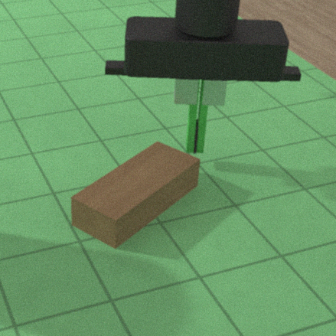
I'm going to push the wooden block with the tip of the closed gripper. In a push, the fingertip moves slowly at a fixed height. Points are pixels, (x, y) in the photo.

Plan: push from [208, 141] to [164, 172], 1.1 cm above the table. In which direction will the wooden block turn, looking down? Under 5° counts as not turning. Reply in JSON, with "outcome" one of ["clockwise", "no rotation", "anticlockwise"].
{"outcome": "no rotation"}
